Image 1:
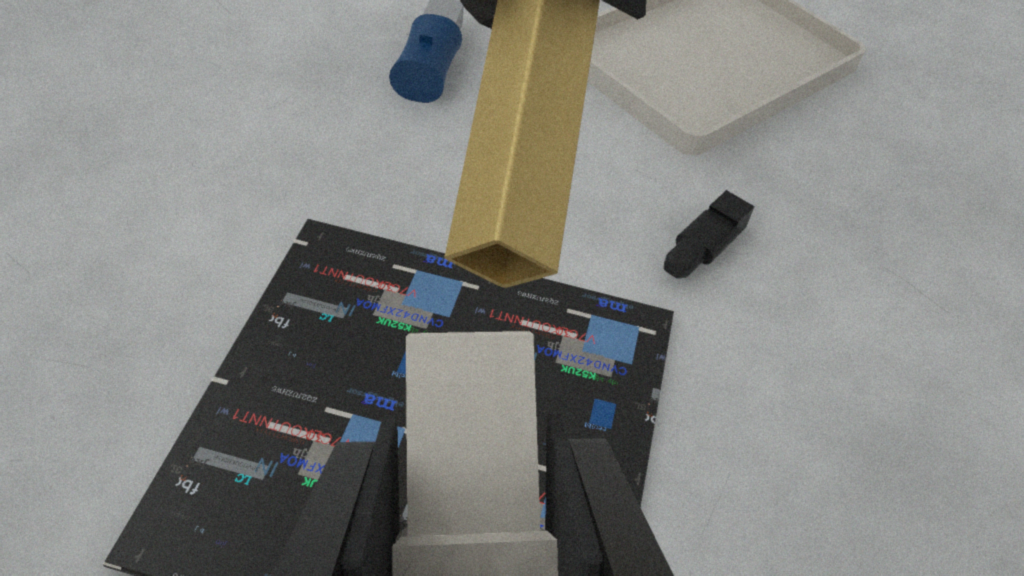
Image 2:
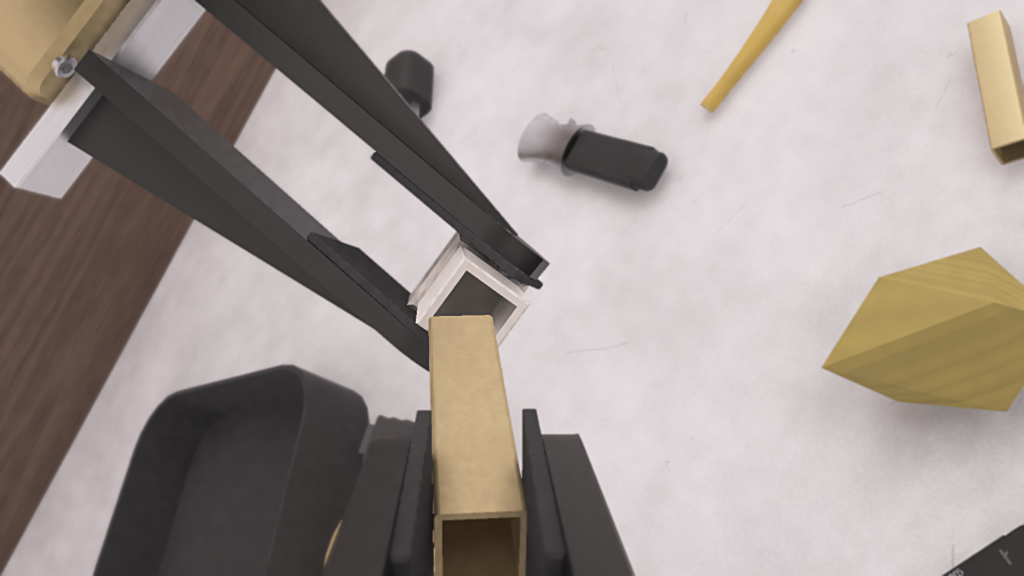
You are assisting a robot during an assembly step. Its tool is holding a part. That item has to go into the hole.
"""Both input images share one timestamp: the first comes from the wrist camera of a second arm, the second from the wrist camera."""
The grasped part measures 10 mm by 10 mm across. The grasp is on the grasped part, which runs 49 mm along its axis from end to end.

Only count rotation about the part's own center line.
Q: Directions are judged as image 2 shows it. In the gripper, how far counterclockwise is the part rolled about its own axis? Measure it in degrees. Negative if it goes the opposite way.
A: -1
